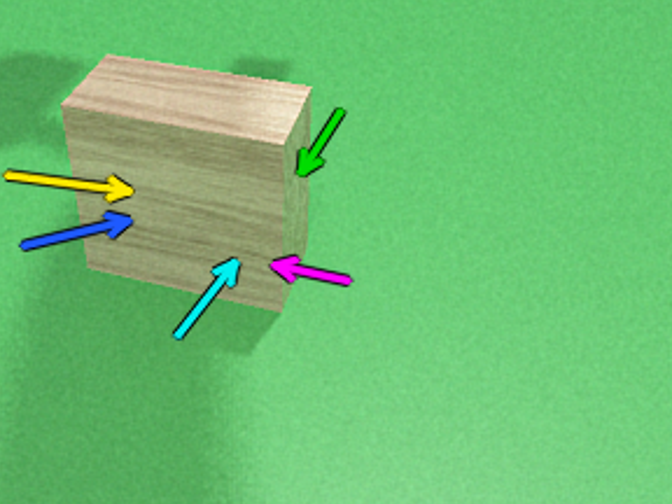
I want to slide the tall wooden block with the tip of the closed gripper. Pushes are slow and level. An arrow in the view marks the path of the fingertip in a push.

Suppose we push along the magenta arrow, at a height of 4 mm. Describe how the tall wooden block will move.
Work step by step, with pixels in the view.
The push goes from (347, 280) to (275, 265).
In the view, it goes mostly left.
The center of mass is at (194, 182). Projected to the push's height, it's at (198, 248).
The push's line passes through the center of mass.
Pushing left, through the center of mass, slides it with almost no turn.
Answer: It slides along with almost no turn.
